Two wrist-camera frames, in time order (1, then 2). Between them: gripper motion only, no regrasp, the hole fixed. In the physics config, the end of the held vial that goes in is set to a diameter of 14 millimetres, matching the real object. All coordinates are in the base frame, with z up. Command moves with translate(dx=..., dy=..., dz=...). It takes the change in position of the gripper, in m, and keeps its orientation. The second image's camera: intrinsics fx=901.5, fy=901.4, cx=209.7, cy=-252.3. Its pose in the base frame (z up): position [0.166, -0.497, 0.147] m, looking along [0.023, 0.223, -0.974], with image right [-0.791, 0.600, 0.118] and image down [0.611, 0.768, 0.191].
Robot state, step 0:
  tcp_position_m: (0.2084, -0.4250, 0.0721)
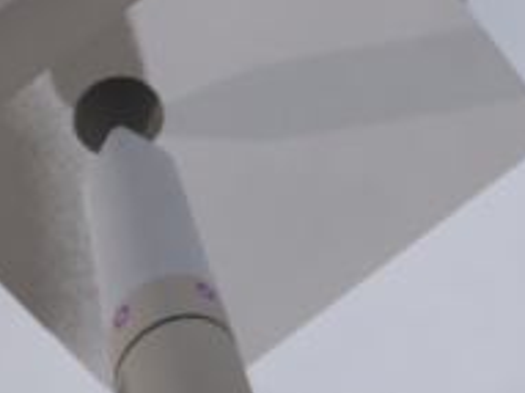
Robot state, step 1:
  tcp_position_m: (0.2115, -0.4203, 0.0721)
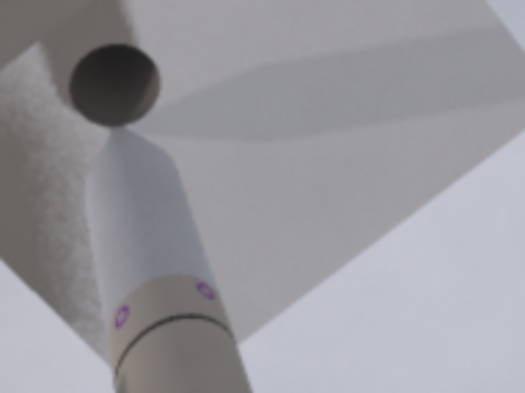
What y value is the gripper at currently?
-0.4203 m

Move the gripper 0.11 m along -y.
translate(dx=0.0000, dy=-0.1100, dz=0.0000)

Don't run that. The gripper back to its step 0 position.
translate(dx=-0.0031, dy=-0.0047, dz=0.0000)
